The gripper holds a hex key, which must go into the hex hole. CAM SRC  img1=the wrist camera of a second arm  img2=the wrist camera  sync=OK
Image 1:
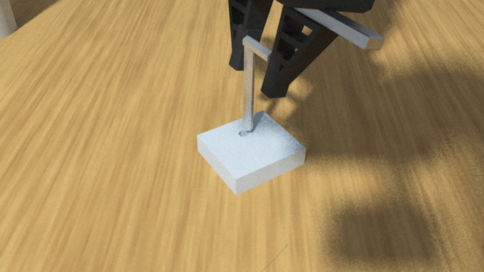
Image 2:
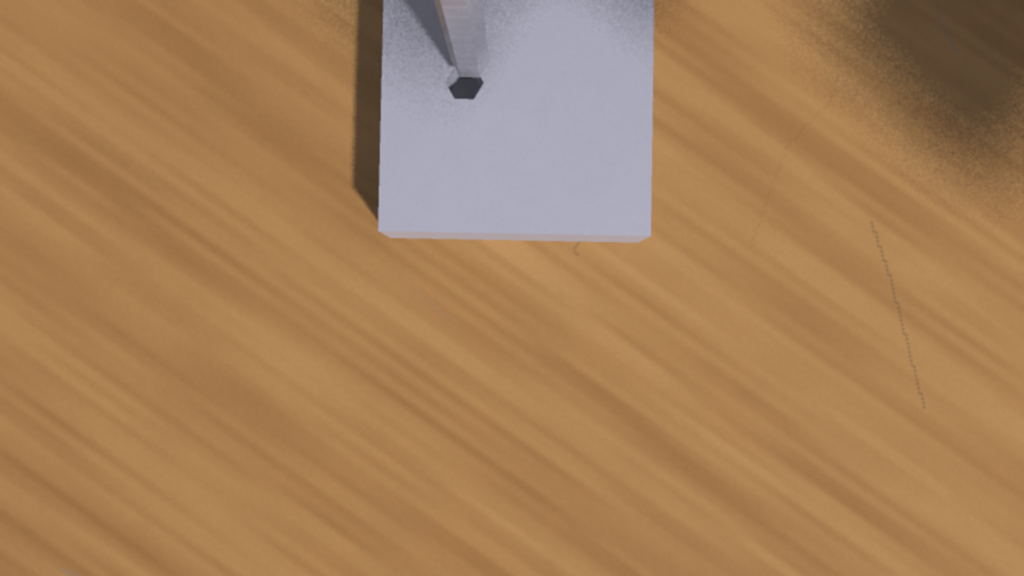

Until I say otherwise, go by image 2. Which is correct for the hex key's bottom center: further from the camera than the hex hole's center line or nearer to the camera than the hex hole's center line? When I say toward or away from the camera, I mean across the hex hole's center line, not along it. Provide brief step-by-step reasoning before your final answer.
Image 2: bottom at (470, 61), hex hole at (464, 82)
Image 1: bottom at (247, 128), hex hole at (243, 133)
Let g be the gap along the axis, d the offset away from image 2's camera, and s the offset to the right in image 2
s ≈ 1.7 mm
In image 2 it looks 3.1 mm out along the axis: 0.29 g + 0.96 d - 0.02 s = 3.1
In image 1 it looks 3.1 mm out along the axis: 0.78 g + 0.44 d - 0.45 s = 3.1
Solving: g = 3.8 mm, d = 2.1 mm
Answer: Further

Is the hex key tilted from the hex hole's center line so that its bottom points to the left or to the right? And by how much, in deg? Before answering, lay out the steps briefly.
Bottom at (470, 61)
20 mm back along its center line: (460, 12)
If it were straight, that would be at (463, 16)
The difference has a component of 2.7 px to the left
At about 7.0 px/mm, that's 2.7 / 7.0 = 0.4 mm
Its top leans asin(0.4 / 20) = 1° that way, so its bottom points to the right
Answer: 1° right

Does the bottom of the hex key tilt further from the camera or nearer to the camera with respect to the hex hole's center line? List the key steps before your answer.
Bottom at (470, 61)
20 mm back along its center line: (460, 12)
If it were straight, that would be at (463, 16)
The difference has a component of 4.7 px further from the camera
At about 6.94 px/mm, that's 4.7 / 6.94 = 0.7 mm
Its top leans asin(0.7 / 20) = 2° that way, so its bottom points nearer to the camera
Answer: Nearer
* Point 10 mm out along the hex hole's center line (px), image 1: (243, 121)
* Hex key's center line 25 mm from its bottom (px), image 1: (248, 95)
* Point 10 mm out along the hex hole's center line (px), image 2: (460, 64)
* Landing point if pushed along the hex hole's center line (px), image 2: (471, 68)
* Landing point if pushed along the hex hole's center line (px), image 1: (247, 133)

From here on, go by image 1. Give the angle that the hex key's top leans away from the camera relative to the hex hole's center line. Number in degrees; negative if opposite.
2

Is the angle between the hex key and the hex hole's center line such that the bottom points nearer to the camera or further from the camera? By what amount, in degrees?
2° nearer
